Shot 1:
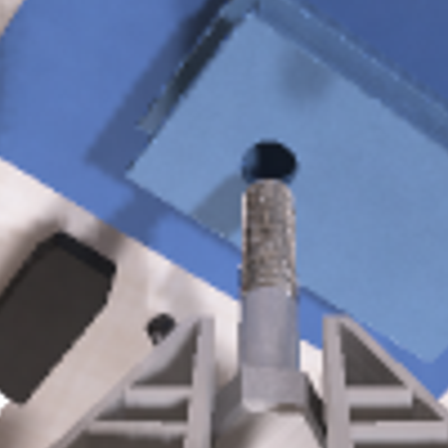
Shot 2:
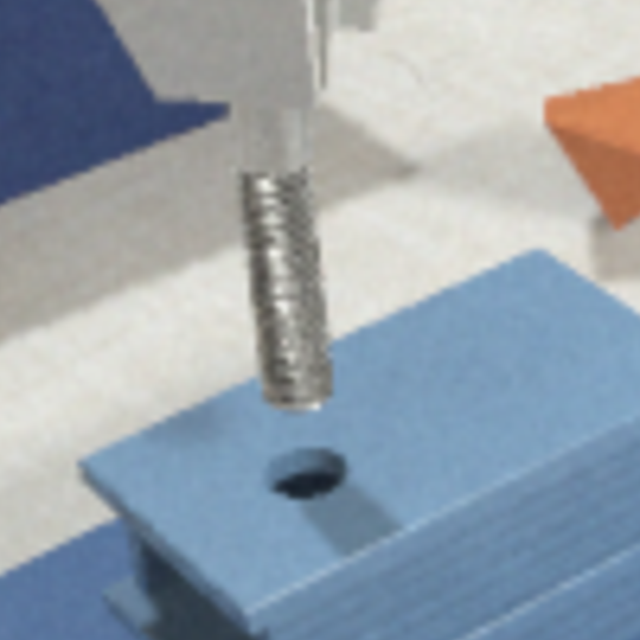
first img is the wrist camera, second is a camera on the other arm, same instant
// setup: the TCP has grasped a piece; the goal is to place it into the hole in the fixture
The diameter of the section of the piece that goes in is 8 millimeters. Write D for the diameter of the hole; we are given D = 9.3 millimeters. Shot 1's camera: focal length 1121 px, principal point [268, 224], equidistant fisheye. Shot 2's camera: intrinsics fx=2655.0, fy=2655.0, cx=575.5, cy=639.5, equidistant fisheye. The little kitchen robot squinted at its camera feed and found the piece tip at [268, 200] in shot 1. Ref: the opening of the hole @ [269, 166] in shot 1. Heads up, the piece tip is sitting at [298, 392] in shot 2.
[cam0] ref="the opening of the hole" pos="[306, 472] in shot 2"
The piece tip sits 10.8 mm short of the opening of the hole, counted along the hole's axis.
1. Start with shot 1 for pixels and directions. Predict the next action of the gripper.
It's lined up and straight, so slide it straight in.
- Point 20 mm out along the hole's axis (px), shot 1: [269, 229]
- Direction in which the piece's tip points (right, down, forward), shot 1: [0.00, -0.51, 0.86]
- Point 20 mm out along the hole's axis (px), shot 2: [288, 321]
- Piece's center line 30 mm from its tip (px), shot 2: [272, 151]
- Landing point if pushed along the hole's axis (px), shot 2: [307, 473]
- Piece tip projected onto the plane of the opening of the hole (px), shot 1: [268, 167]
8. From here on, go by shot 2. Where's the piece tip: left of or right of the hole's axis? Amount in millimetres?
0 mm
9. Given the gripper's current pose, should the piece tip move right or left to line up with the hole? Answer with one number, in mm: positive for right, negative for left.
0
